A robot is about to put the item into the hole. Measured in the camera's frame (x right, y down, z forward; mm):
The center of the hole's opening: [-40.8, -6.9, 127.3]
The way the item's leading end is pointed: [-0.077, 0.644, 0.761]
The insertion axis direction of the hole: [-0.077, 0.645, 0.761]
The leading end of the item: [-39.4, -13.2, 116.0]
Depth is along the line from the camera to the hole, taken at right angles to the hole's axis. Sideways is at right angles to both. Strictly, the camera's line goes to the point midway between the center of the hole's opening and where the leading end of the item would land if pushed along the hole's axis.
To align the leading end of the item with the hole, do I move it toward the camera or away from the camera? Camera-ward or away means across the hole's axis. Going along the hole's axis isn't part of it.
Away

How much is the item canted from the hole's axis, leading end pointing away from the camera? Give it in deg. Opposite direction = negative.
0

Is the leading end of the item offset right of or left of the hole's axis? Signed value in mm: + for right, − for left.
0
